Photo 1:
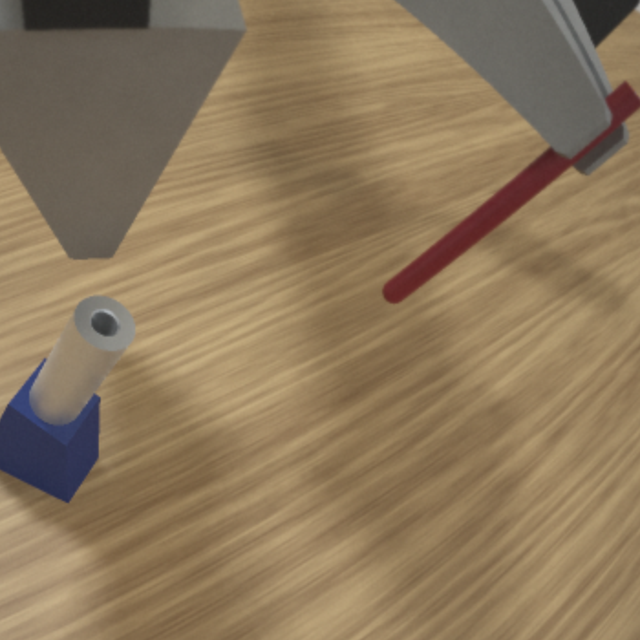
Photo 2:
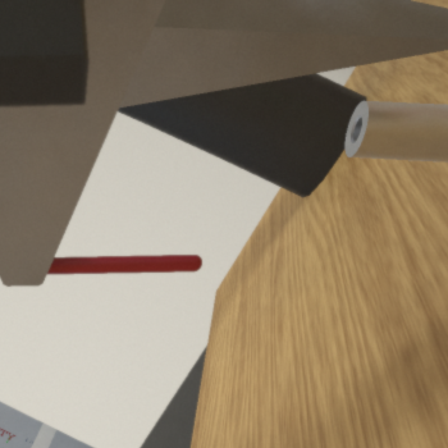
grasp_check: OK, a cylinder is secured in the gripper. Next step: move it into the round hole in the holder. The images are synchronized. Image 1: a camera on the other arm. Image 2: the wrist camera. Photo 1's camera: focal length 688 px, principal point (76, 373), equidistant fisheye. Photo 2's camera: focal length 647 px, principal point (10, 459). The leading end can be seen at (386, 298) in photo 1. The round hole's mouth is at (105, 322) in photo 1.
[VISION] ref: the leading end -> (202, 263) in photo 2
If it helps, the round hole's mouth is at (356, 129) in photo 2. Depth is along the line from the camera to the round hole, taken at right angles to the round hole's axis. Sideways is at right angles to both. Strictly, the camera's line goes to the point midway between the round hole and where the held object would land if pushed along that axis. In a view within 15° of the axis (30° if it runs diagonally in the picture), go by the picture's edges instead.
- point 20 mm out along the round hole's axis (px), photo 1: (142, 264)
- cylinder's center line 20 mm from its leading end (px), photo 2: (126, 264)
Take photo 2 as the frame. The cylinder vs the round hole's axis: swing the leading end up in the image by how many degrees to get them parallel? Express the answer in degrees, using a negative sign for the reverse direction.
-4.2
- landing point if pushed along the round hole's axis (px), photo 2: (353, 272)
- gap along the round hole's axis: 38.8 mm
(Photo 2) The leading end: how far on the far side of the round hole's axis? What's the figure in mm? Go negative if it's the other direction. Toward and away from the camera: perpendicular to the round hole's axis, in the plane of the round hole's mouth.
-21.8
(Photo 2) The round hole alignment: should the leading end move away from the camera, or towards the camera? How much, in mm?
21.8 mm away
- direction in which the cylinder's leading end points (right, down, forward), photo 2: [1.00, -0.01, -0.02]
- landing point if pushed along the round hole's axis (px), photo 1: (275, 395)
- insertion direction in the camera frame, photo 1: [-0.31, 0.48, 0.82]
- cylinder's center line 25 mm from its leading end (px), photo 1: (487, 217)
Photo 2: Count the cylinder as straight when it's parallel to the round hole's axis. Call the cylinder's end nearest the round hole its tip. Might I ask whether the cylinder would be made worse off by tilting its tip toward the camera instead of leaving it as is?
No
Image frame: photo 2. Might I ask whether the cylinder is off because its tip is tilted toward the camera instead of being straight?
No
